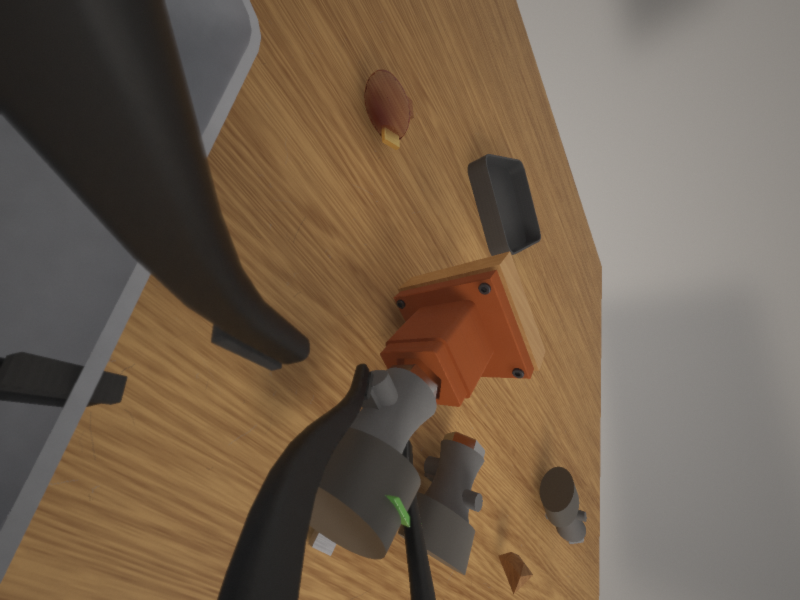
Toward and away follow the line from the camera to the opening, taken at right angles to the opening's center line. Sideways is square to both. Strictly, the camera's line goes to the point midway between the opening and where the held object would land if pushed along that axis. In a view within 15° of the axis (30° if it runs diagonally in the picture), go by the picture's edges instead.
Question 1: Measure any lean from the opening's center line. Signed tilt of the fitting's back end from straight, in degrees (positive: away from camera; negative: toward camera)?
-5°
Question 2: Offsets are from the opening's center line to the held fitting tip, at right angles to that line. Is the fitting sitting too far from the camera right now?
No
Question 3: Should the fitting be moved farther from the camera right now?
Yes
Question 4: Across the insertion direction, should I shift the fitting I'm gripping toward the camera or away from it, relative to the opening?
I should shift it away from the camera.
